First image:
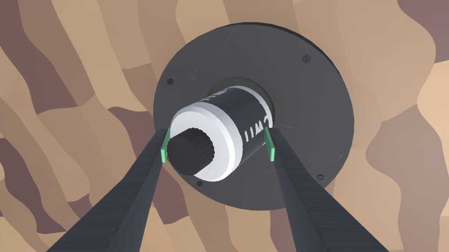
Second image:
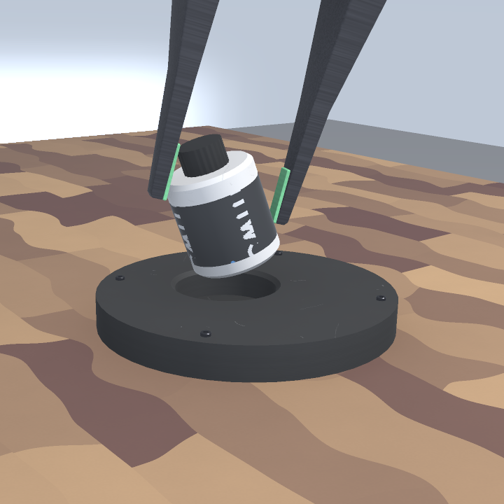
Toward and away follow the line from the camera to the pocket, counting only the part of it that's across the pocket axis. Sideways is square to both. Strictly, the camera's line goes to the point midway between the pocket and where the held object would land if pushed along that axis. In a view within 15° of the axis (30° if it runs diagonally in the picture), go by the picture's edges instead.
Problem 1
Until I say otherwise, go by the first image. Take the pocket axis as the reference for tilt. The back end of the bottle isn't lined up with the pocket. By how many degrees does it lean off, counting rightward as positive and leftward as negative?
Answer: -18°
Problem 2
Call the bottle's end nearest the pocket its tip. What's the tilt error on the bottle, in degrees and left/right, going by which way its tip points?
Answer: 18° right
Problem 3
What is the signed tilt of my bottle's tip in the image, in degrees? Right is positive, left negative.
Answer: 18°
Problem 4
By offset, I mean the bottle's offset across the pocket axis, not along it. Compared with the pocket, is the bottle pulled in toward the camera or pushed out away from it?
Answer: Pulled in
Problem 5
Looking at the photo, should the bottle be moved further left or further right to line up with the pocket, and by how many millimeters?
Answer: Further left, 5.0 mm
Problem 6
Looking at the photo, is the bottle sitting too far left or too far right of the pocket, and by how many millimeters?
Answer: Too far right, 5.0 mm
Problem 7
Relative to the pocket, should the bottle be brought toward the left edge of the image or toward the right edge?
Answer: It should be brought toward the left edge.
